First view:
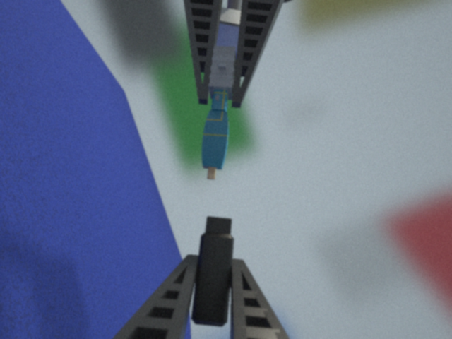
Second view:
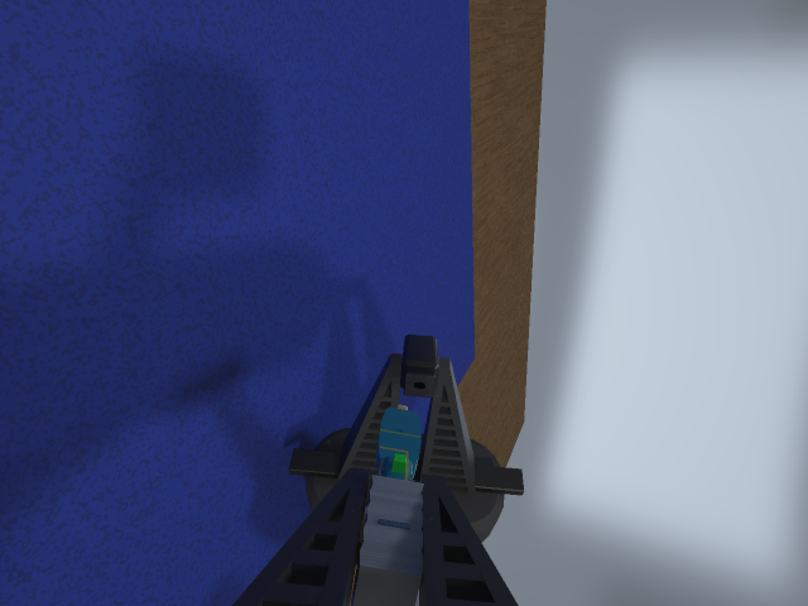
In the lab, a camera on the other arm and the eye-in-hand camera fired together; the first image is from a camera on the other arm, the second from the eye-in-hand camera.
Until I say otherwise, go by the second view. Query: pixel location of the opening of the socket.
(419, 385)

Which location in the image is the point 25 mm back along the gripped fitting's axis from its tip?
(398, 452)

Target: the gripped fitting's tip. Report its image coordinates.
(401, 407)

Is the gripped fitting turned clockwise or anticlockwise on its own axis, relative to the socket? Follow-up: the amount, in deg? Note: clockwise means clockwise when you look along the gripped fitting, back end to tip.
Hard to tell from this view: probably between 19.0 degrees clockwise and 11.0 degrees anticlockwise. I'd look again from closer, or from another side.

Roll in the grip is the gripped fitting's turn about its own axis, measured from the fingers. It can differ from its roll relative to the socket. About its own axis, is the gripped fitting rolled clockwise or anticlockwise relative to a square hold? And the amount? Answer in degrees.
Can't tell exactly from this view: somewhere between 11.0 degrees clockwise and 19.0 degrees anticlockwise. A closer look or another angle would help.

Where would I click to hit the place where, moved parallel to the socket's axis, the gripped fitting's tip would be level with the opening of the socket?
(403, 385)

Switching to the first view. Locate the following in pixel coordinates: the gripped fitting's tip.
(211, 179)

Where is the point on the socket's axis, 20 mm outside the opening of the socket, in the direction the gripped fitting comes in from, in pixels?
(223, 172)

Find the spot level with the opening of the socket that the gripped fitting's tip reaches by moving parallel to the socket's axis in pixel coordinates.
(206, 216)

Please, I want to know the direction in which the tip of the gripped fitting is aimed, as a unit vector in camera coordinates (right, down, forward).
[-0.09, 0.95, -0.31]

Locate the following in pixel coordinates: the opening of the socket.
(219, 218)

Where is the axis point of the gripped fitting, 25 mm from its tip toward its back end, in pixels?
(216, 127)

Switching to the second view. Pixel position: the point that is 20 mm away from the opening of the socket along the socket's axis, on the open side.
(419, 413)

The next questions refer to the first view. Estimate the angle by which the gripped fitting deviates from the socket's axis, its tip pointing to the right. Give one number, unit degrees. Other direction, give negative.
0.0
